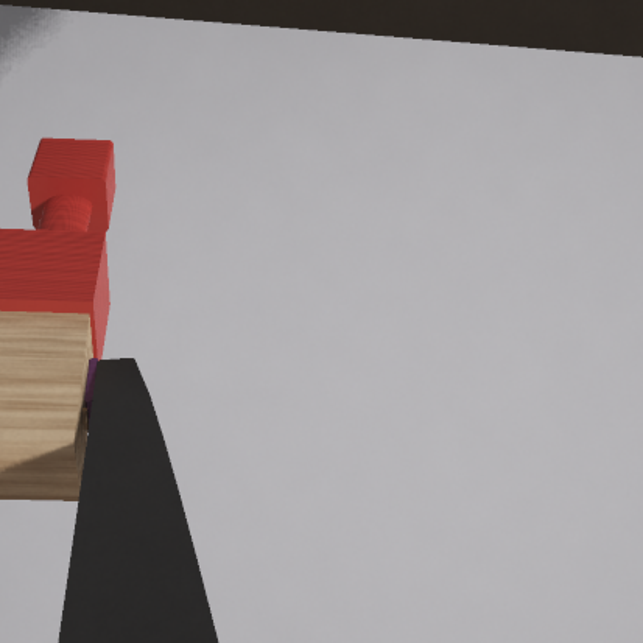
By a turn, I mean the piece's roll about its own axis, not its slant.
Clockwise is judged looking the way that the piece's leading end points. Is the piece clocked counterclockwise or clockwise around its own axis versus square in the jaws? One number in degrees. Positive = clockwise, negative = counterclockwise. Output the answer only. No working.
4
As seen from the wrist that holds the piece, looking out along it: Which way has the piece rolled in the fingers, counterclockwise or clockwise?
Clockwise
